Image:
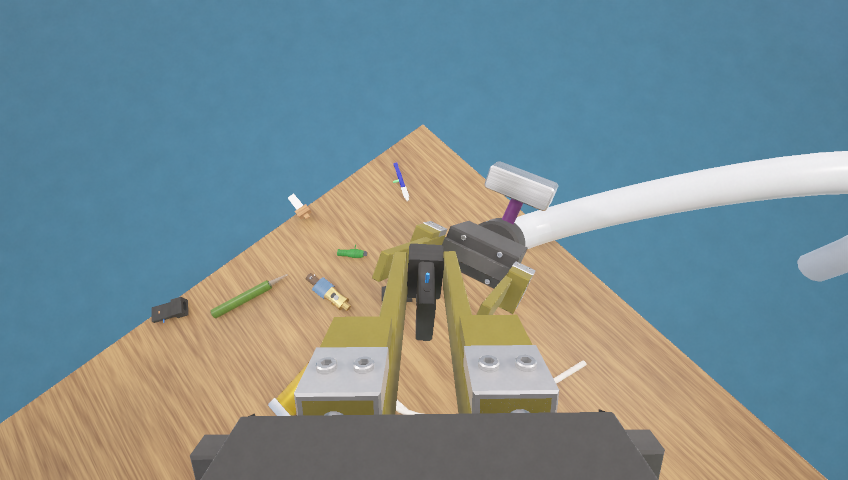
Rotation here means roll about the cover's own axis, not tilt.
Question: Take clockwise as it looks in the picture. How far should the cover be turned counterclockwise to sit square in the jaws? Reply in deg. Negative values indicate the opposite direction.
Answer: +5
